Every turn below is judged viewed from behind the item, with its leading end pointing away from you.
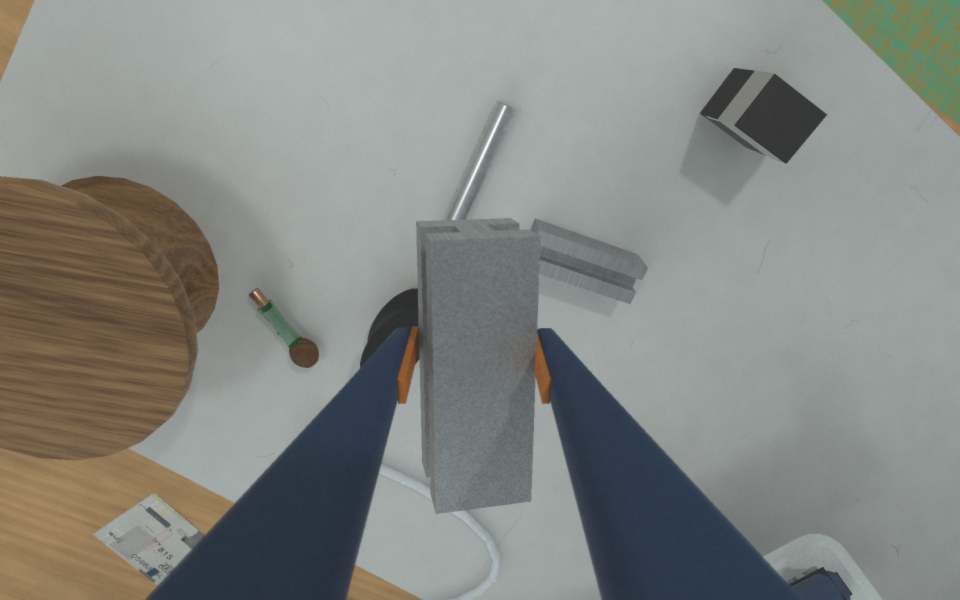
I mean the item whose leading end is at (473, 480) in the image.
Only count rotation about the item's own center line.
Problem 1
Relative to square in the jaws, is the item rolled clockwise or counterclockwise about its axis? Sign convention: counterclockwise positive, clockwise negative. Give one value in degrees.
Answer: 12

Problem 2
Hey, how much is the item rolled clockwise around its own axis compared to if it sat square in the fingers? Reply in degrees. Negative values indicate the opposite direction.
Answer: -12
